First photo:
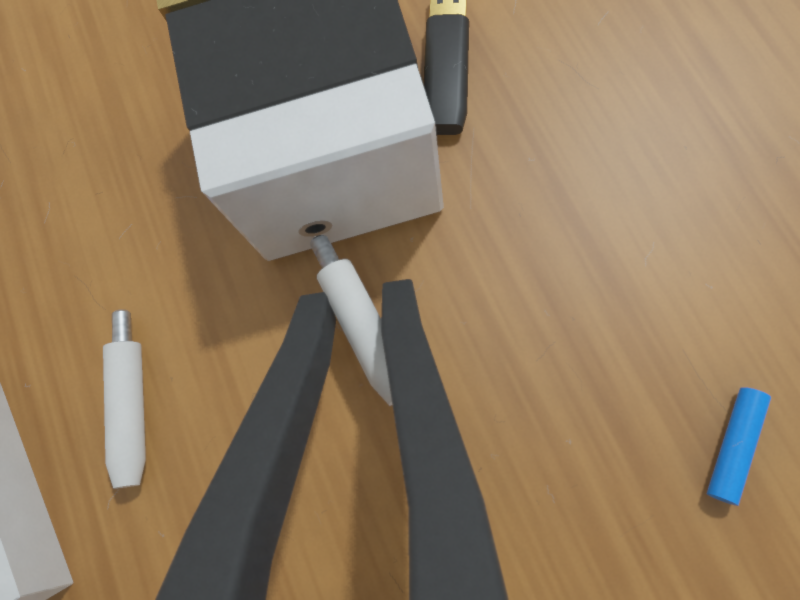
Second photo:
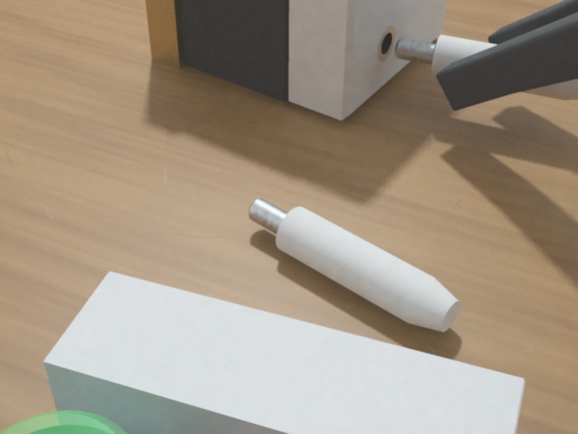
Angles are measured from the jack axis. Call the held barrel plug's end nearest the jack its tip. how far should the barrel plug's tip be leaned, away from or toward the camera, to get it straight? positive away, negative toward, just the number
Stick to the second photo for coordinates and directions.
+10.5°
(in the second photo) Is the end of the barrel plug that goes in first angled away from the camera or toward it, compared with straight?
toward
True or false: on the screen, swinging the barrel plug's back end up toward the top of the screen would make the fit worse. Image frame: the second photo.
True
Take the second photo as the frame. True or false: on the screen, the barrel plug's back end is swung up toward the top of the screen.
True
